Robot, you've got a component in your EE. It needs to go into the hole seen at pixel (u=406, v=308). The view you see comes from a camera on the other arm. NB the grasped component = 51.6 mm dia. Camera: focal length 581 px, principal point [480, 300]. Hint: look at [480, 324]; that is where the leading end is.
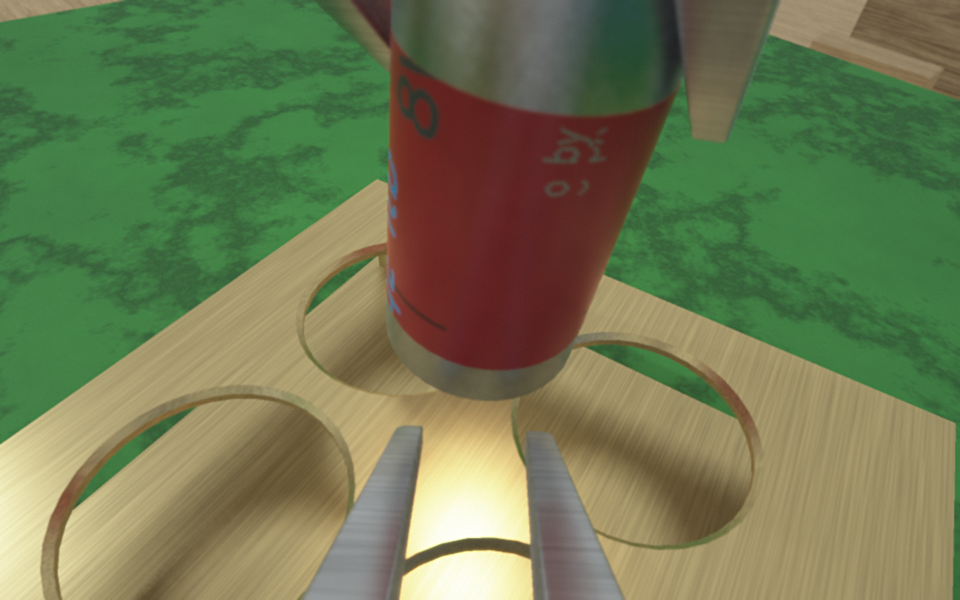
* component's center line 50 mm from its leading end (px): [510, 176]
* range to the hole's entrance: 17.8 cm
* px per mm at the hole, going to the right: 3.3
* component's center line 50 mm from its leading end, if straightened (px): [493, 168]
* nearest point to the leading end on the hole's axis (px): [405, 286]
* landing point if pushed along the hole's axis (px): [478, 346]

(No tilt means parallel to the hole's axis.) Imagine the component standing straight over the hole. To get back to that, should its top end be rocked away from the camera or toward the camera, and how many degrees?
Away from the camera, 3 degrees.

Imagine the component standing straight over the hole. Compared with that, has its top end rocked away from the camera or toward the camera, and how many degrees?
Toward the camera, 3 degrees.

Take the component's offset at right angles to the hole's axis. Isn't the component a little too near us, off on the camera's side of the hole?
Yes

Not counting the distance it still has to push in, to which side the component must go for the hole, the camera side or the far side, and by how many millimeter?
To the far side, 14.8 mm.

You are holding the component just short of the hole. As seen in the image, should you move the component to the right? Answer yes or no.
No
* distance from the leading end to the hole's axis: 25.9 mm
